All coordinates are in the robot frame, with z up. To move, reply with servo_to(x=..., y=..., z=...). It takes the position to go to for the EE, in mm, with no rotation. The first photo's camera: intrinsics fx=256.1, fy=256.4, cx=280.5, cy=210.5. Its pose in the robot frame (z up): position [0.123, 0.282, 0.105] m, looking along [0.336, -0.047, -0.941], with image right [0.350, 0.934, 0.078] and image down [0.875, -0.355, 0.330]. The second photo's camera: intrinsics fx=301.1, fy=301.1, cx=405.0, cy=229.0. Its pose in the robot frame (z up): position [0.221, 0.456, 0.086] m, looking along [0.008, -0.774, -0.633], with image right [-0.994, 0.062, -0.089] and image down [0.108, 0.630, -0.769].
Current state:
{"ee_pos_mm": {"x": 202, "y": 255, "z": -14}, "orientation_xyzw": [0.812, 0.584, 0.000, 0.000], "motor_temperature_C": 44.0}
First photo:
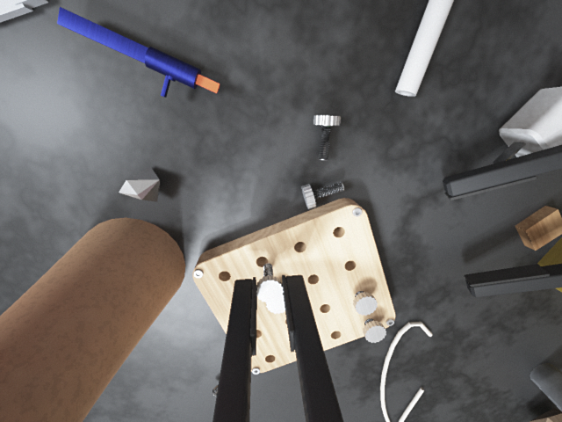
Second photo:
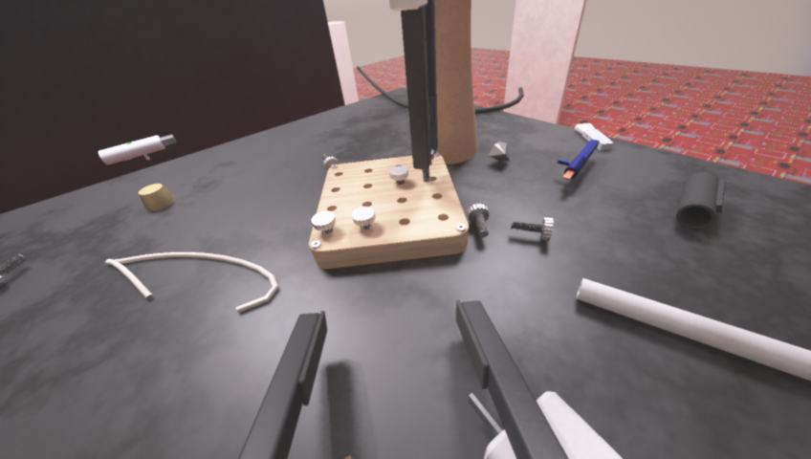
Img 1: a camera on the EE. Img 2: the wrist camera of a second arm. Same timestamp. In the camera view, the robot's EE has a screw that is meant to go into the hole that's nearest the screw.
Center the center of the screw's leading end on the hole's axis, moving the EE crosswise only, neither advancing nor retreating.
servo_to(x=197, y=253, z=-14)
